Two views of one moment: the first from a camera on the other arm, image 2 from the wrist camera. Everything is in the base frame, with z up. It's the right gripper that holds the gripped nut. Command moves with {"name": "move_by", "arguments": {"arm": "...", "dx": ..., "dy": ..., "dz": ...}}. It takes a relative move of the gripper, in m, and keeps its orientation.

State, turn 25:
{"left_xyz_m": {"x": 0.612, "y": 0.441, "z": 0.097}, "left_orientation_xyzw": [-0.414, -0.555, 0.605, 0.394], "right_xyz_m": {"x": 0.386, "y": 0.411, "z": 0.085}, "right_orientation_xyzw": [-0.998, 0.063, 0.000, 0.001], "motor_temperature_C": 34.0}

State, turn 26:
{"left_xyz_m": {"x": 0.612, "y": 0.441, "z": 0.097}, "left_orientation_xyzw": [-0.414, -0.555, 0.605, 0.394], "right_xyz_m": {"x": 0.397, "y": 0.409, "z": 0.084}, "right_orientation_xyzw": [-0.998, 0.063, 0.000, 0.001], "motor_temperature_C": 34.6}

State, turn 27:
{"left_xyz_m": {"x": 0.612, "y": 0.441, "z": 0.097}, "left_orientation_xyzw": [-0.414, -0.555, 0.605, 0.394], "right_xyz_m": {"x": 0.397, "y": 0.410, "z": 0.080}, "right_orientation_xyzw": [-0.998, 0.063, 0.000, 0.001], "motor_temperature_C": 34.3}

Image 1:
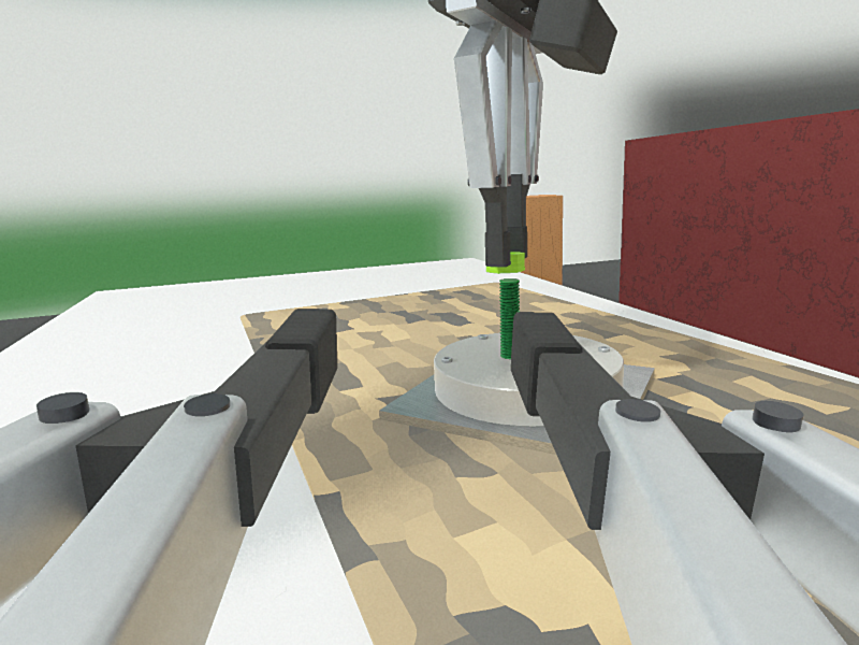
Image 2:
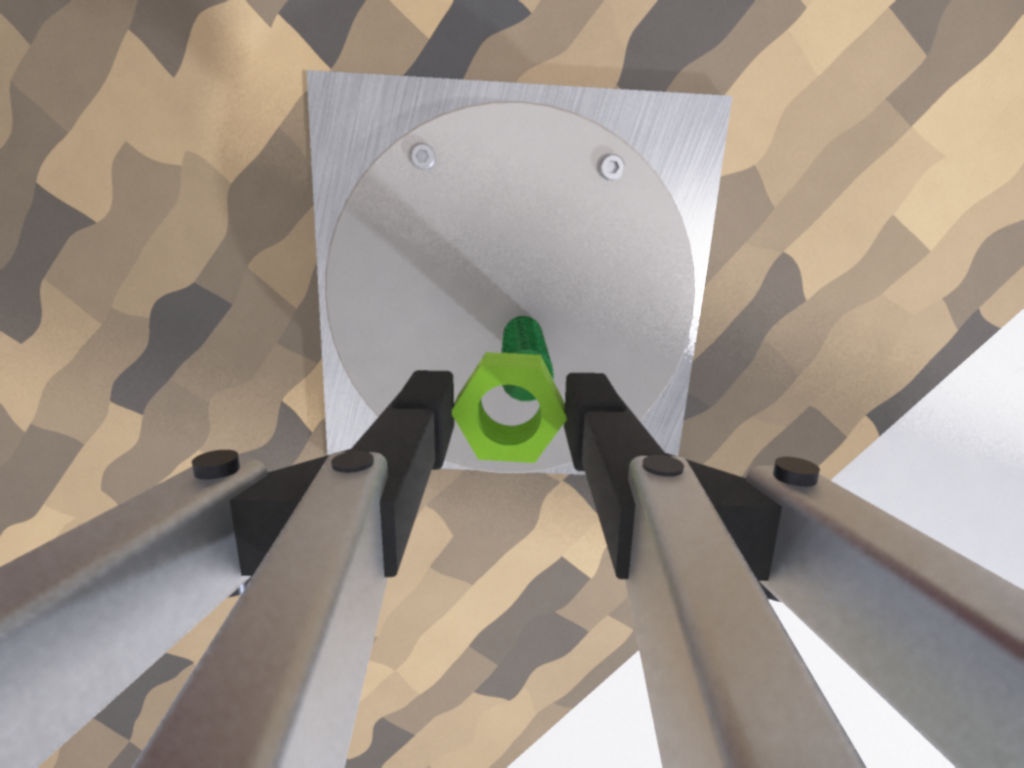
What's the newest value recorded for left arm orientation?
[-0.414, -0.555, 0.605, 0.394]
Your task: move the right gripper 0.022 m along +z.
{"name": "move_by", "arguments": {"arm": "right", "dx": 0.000, "dy": 0.000, "dz": 0.022}}
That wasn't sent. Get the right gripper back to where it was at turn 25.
{"name": "move_by", "arguments": {"arm": "right", "dx": -0.011, "dy": 0.001, "dz": 0.005}}
